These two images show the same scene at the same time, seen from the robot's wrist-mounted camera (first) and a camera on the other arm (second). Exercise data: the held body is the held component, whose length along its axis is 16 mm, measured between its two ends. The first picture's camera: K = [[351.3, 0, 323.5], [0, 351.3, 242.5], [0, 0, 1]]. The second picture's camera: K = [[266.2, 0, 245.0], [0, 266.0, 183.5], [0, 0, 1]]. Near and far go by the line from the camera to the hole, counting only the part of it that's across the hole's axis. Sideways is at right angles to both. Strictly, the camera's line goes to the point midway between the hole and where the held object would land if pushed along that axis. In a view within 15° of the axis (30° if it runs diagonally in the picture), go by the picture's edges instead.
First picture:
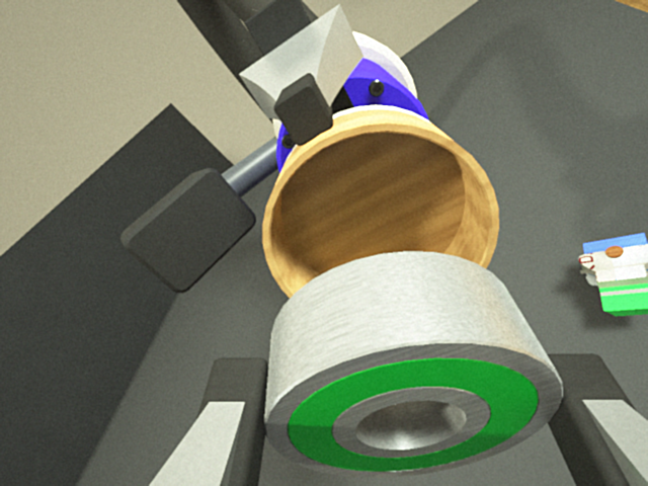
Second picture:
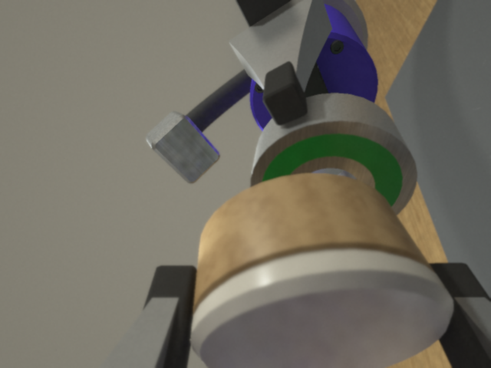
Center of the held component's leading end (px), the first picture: (390, 340)
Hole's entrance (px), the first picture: (378, 243)
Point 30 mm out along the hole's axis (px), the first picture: (400, 347)
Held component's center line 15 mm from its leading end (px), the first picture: (408, 418)
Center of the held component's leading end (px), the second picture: (327, 191)
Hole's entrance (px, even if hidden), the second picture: (295, 248)
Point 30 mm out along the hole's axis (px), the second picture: (278, 177)
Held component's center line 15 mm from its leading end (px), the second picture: (323, 161)
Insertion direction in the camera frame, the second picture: [0.06, 0.64, -0.76]
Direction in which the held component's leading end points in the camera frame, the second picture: [-0.14, 0.66, -0.74]
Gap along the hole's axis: 15 mm
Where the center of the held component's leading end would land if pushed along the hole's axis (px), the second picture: (345, 231)
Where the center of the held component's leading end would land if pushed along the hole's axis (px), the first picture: (381, 293)
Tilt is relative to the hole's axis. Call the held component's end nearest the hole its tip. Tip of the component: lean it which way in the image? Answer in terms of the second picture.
Right
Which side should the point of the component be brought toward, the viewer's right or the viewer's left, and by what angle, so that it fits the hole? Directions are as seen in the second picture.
The viewer's right, 11°
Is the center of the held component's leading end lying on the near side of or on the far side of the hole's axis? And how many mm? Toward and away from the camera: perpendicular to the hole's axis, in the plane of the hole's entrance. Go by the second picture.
Near side, 1 mm
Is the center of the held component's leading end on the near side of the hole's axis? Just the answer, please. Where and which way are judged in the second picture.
Yes
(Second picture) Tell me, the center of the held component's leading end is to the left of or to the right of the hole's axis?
Right
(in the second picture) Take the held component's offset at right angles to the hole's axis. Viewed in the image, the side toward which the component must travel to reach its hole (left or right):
Left
